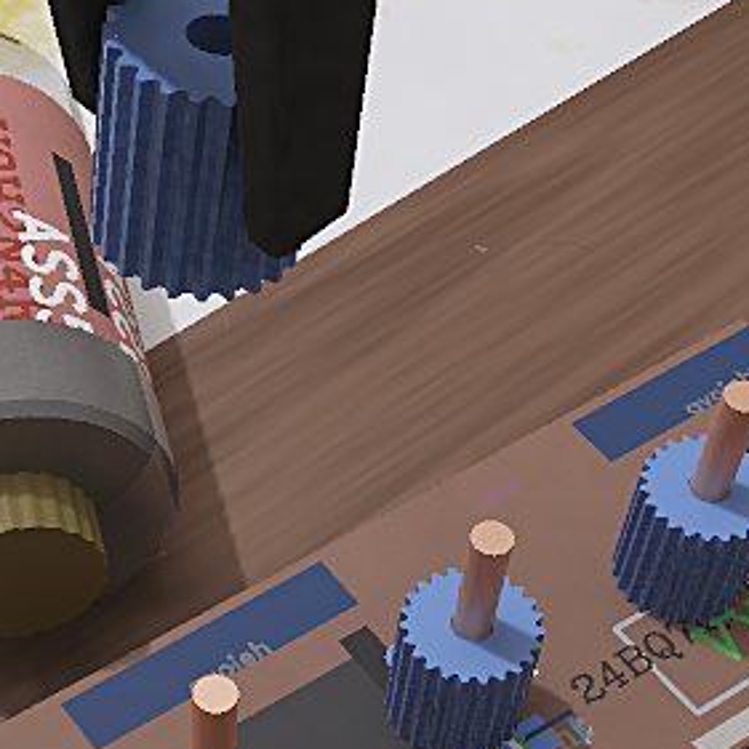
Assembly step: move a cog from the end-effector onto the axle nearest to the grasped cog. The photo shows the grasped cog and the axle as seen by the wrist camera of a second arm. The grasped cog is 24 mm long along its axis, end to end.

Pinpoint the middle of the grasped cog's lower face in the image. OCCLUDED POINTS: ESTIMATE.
(195, 230)
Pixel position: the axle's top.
(215, 693)
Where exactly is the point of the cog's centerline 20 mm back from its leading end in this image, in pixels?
(216, 69)
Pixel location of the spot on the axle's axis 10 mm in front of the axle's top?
(217, 654)
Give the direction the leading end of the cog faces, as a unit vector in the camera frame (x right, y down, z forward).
[-0.06, 0.59, 0.81]
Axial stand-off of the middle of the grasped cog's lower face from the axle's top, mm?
83 mm
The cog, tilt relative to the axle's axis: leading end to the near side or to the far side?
near side
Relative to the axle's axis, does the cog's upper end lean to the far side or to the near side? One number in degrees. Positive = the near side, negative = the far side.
-4.6
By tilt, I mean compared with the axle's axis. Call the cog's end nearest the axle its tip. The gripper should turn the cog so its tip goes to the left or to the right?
So the tip goes to the right.
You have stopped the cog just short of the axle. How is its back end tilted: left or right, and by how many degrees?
Right, 4.9°
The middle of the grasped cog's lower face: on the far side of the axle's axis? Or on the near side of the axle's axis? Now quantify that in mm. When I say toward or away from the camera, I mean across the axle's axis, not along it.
far side, 5 mm
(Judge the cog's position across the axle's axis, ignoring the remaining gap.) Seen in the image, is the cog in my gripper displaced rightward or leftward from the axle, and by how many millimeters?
Leftward, 4 mm
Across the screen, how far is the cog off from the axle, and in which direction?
4 mm to the left
